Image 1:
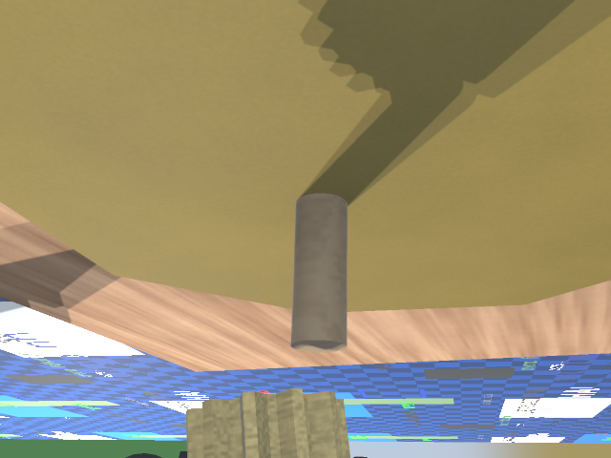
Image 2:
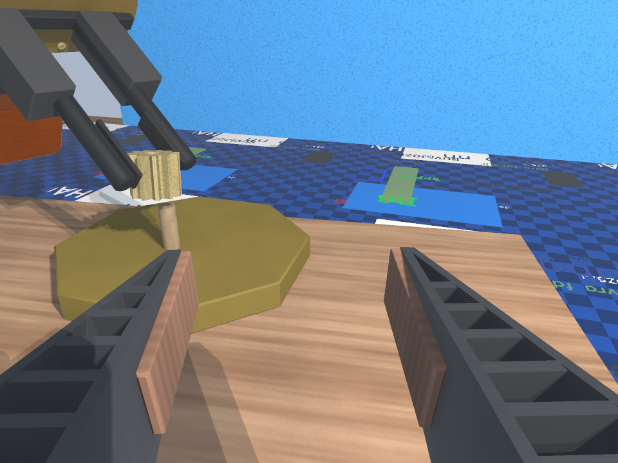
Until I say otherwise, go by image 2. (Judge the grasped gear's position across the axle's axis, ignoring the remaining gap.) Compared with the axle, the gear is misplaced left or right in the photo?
Left
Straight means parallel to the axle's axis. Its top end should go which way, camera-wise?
Toward the camera.
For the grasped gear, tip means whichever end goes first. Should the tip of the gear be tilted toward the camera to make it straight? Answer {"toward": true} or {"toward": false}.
{"toward": false}
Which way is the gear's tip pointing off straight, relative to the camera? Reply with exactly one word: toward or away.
toward
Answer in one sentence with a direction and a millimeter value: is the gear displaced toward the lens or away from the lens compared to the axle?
It is displaced 8.7 mm toward the lens.
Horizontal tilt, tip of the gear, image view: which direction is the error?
Left
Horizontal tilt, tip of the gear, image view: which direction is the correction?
Right
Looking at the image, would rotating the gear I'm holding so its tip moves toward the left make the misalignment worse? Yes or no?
Yes
